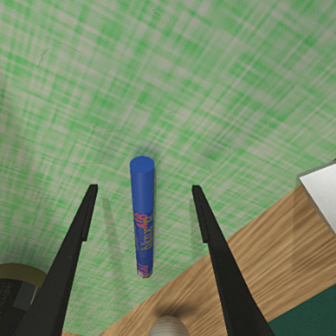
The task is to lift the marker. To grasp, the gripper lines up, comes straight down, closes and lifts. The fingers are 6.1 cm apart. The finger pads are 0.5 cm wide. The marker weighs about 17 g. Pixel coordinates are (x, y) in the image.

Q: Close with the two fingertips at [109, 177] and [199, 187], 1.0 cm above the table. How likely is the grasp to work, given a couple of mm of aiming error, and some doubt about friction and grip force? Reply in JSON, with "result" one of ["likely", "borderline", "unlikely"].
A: {"result": "borderline"}
